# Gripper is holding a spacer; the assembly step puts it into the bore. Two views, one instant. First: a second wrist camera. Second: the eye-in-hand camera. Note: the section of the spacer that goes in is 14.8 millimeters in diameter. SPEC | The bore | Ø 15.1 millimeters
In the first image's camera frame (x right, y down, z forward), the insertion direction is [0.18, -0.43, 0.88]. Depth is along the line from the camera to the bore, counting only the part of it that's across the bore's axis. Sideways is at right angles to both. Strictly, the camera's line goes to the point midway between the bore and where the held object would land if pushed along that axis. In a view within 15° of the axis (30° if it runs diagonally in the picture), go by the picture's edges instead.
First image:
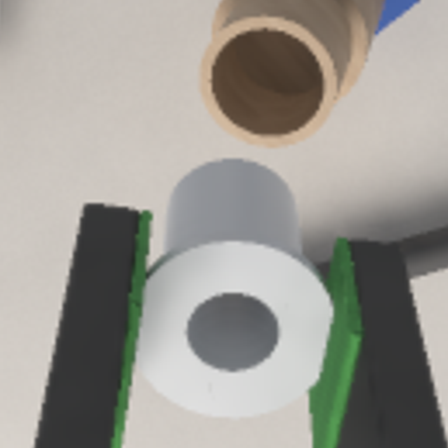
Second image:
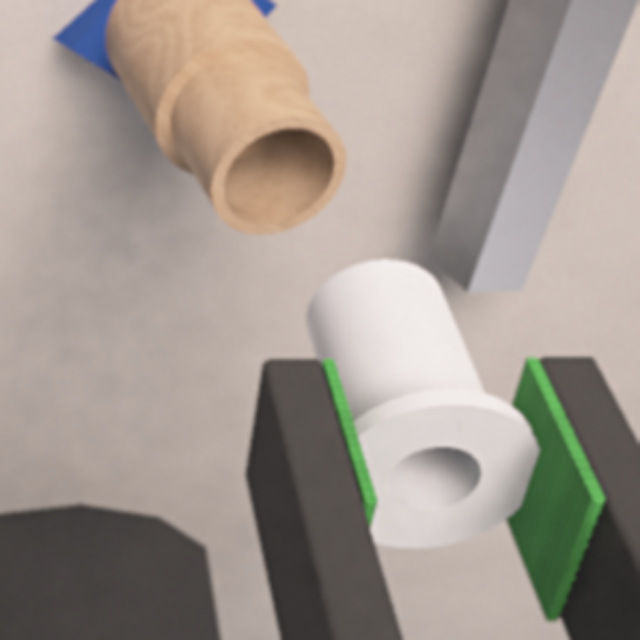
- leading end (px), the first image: x=232, y=218
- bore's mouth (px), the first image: x=267, y=83
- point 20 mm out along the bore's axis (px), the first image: x=237, y=140
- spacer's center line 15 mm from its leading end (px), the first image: x=232, y=283
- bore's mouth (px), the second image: x=279, y=177
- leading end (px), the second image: x=374, y=313
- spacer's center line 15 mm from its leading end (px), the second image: x=408, y=409
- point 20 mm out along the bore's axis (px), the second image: x=342, y=269
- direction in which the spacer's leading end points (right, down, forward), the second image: [0.01, -0.61, 0.79]
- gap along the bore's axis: 32.5 mm
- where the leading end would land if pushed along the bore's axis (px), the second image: x=264, y=155
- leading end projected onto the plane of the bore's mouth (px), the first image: x=280, y=113
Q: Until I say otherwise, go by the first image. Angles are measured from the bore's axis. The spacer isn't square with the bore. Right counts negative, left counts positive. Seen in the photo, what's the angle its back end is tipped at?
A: -11°
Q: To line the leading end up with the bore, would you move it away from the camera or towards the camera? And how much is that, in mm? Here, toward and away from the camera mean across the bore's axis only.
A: 3.1 mm towards
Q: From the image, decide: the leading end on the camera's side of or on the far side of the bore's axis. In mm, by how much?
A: 3.1 mm to the far side
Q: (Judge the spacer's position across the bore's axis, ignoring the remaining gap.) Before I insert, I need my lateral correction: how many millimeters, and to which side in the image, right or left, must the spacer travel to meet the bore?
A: 3.3 mm, left
